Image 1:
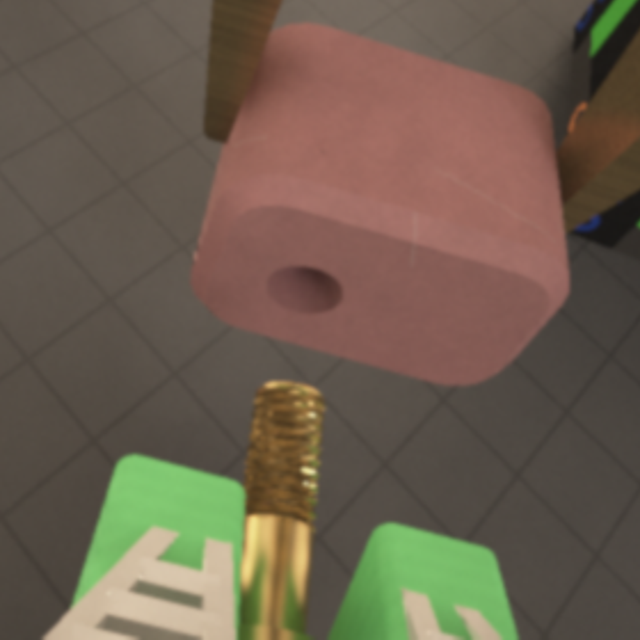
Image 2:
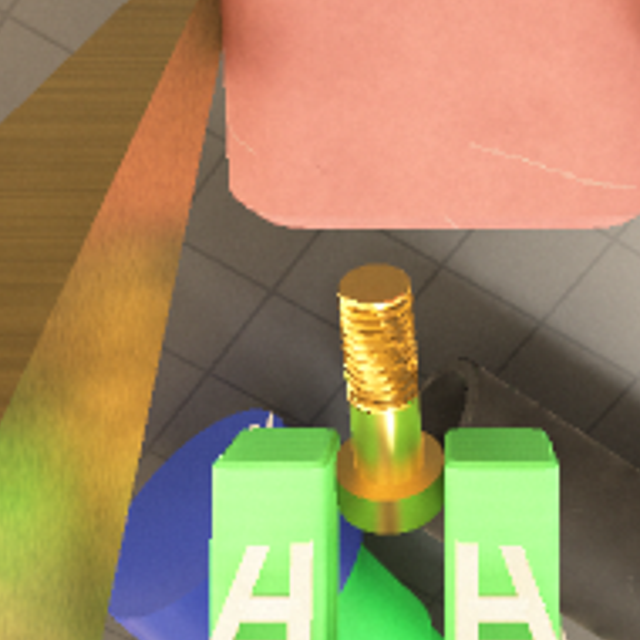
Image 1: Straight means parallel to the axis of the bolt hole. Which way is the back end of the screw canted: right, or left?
It's canted right.
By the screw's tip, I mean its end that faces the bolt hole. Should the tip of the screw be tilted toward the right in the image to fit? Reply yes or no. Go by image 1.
yes
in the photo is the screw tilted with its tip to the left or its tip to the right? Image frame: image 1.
left
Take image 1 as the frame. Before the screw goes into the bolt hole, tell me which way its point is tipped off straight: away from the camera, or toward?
Toward
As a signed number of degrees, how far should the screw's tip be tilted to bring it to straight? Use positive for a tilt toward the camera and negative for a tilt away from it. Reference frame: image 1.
-5.7°
